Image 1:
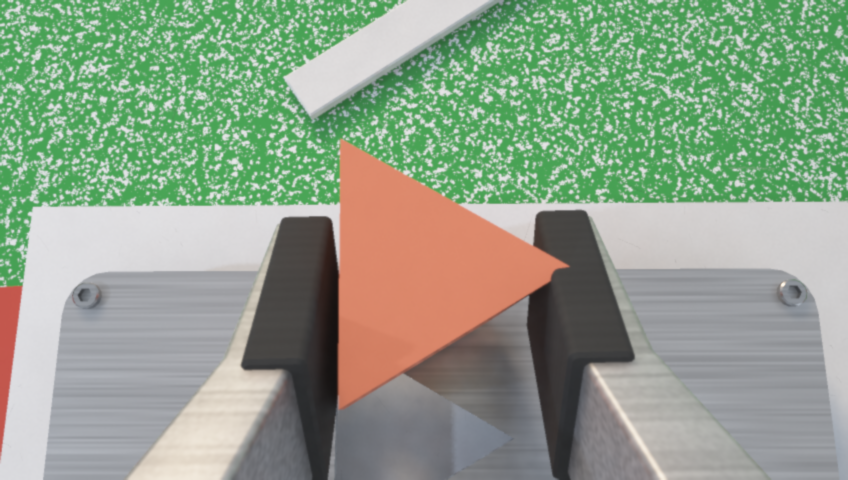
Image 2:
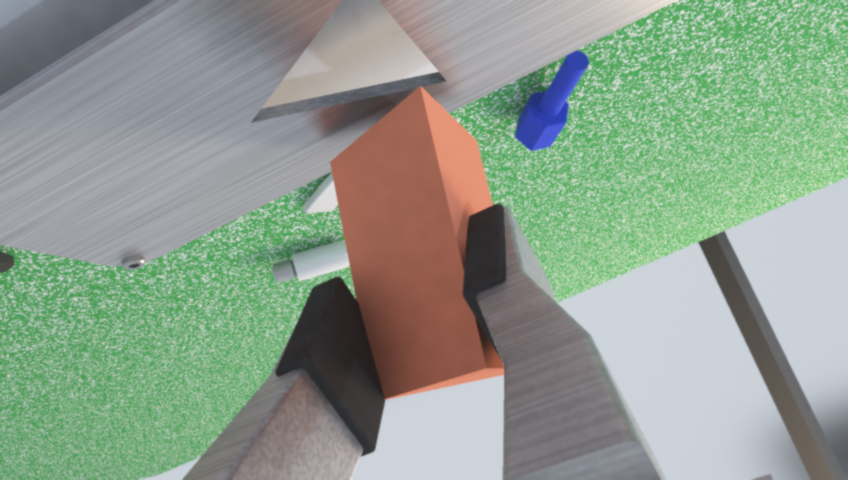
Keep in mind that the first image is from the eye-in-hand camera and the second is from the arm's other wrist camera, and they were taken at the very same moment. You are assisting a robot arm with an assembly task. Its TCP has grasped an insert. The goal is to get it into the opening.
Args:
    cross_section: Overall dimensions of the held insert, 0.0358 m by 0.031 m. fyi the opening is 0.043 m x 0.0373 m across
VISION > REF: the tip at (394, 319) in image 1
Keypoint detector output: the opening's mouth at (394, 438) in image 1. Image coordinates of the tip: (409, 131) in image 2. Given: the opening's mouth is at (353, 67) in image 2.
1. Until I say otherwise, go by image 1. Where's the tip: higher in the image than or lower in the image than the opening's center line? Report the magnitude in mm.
24.1 mm higher

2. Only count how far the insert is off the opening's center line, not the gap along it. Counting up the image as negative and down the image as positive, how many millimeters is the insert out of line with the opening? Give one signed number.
-24.1 mm

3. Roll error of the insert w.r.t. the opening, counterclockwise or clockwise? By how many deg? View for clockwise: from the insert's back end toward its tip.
1.1° counterclockwise
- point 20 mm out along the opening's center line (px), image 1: (388, 444)
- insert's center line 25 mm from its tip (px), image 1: (402, 302)
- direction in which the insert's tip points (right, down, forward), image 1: [-0.10, 0.23, 0.97]
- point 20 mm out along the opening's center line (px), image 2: (383, 156)
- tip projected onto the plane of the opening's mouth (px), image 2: (401, 110)
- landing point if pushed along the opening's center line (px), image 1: (396, 322)
